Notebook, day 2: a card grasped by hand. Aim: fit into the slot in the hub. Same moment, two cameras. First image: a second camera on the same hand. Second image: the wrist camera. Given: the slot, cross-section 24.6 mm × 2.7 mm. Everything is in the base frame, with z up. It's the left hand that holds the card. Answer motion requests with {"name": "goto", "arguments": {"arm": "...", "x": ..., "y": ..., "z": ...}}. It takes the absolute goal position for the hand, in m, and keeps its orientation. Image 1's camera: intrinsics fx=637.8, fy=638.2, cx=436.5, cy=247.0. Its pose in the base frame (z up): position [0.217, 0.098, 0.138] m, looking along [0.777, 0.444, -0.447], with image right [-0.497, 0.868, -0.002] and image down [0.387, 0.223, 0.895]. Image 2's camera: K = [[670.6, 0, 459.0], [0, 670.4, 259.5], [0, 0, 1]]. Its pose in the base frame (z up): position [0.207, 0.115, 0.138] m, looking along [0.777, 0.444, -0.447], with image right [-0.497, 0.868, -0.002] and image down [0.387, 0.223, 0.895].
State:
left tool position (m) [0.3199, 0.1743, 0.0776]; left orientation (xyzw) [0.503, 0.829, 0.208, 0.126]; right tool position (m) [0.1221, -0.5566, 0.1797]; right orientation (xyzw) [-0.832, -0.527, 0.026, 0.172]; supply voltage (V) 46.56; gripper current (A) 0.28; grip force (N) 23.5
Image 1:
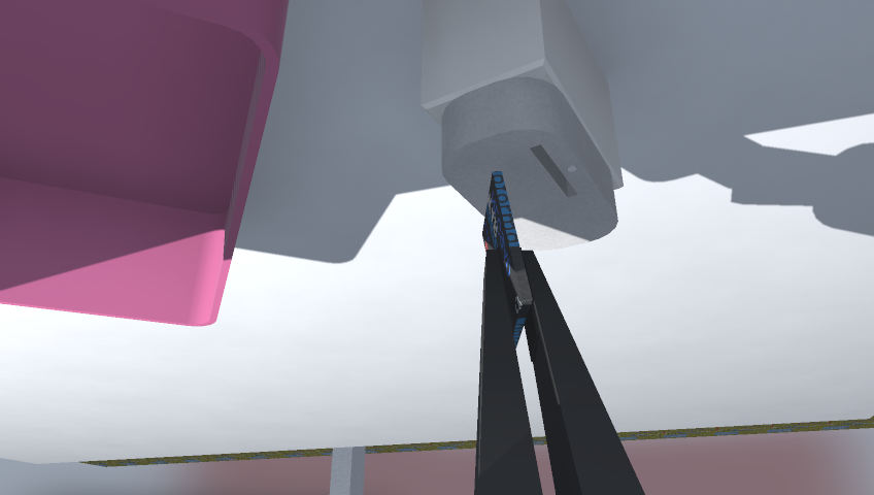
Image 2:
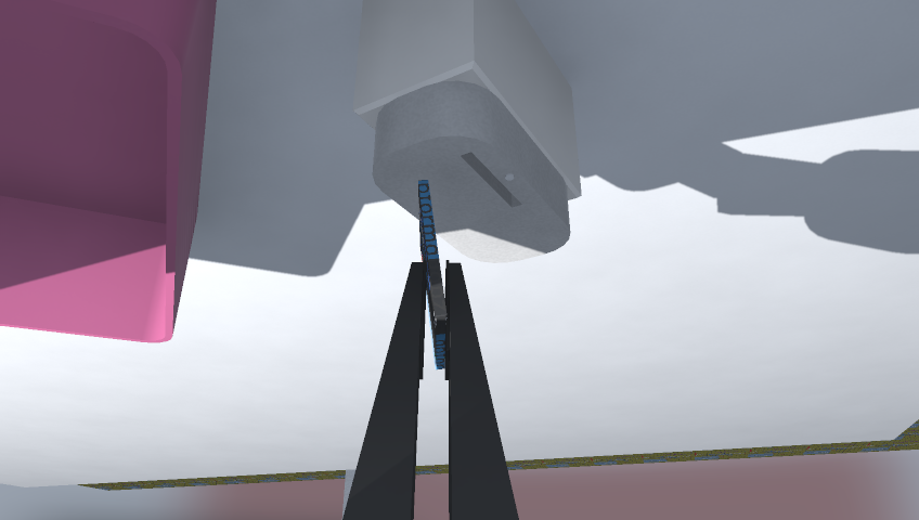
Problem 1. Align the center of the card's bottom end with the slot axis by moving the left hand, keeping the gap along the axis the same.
{"name": "goto", "arguments": {"arm": "left", "x": 0.3115, "y": 0.1873, "z": 0.0776}}
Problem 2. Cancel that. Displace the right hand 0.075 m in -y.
{"name": "goto", "arguments": {"arm": "right", "x": 0.1221, "y": -0.6316, "z": 0.1797}}
